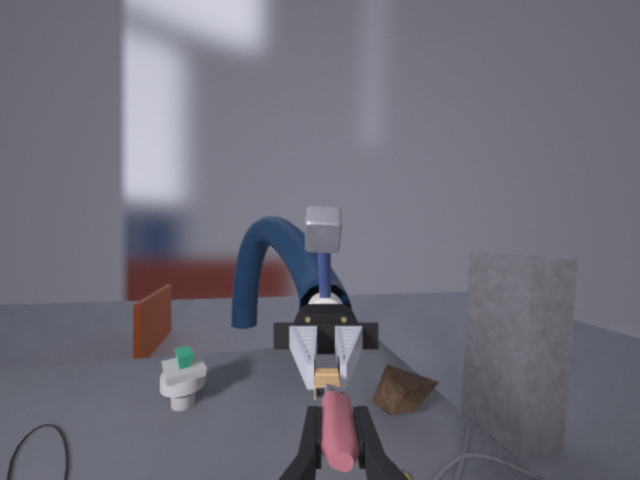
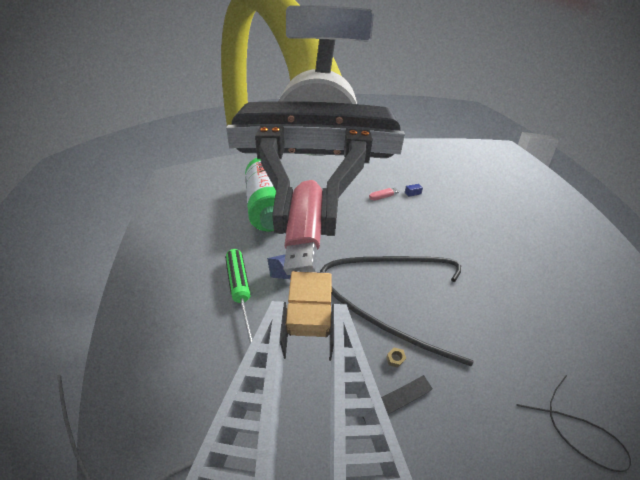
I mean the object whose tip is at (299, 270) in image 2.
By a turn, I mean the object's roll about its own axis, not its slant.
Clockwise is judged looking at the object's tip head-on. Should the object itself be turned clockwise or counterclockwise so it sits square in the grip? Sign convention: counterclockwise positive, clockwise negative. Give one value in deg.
-16.7
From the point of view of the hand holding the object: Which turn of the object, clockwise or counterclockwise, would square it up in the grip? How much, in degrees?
counterclockwise, 16.7°
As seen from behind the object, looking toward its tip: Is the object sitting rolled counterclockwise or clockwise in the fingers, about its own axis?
clockwise
